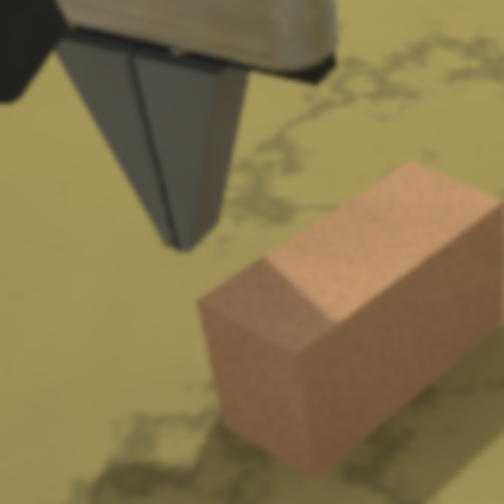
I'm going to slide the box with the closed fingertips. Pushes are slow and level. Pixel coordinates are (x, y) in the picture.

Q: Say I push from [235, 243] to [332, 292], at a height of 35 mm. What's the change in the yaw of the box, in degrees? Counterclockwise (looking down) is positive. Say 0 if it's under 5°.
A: 17
